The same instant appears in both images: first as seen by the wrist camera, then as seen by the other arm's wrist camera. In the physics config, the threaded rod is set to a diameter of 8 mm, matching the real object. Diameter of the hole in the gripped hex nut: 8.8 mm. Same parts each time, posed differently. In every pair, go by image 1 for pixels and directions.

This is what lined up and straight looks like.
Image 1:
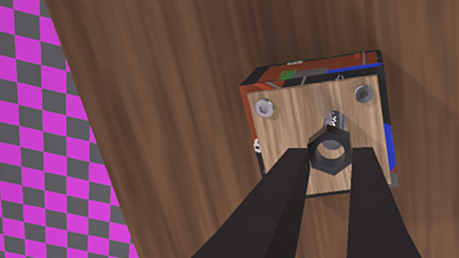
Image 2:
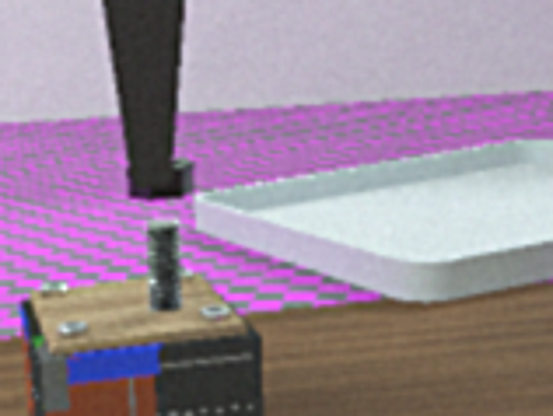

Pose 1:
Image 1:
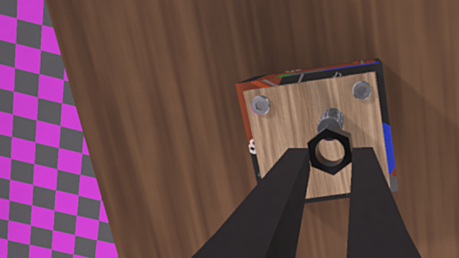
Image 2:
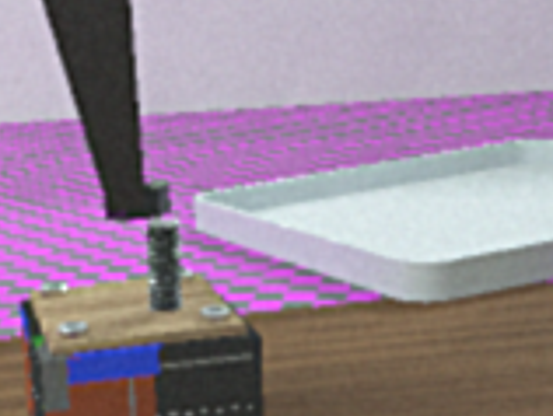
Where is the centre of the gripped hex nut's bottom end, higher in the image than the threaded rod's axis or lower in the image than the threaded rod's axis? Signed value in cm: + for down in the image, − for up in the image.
+0.5

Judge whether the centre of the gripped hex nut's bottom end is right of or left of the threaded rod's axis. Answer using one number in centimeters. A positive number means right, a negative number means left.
+0.1

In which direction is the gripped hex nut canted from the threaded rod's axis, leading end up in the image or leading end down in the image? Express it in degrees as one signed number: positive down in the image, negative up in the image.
0
